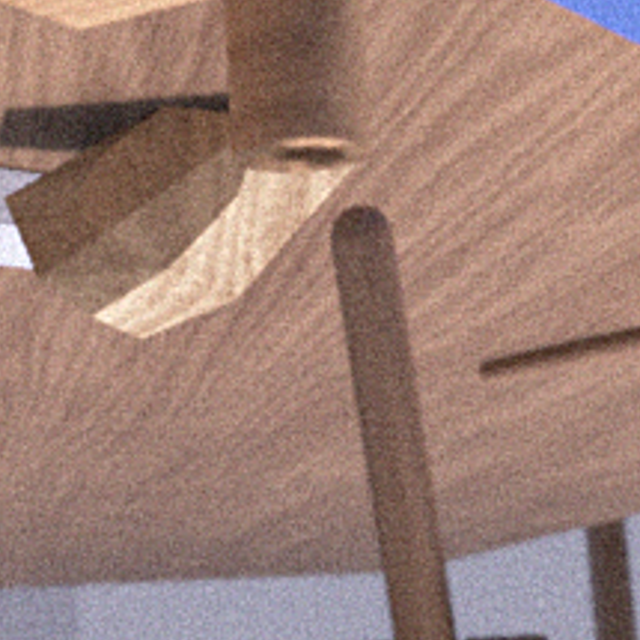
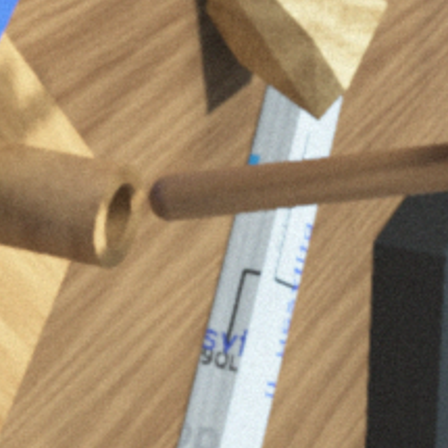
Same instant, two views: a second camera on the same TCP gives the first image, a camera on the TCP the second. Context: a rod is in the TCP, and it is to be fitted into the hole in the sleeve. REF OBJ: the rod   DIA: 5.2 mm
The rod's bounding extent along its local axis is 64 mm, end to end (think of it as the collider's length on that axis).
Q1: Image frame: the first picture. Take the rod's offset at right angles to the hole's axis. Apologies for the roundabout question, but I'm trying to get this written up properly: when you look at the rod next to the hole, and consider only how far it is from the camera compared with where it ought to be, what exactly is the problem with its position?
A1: It's too close to the camera
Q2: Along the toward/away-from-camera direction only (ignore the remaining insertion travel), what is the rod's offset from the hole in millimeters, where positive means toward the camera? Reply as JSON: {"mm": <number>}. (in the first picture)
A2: {"mm": 1.3}
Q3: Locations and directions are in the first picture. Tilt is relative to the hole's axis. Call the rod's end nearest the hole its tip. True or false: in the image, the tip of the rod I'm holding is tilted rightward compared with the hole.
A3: False
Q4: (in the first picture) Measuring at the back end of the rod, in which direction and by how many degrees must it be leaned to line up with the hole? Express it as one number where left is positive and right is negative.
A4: +5.6°
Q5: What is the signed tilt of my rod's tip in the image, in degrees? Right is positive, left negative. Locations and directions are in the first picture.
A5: -5.6°
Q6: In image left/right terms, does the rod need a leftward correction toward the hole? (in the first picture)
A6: Yes
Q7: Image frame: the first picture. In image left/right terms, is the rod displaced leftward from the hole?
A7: No
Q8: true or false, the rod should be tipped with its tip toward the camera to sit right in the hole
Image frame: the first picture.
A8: false
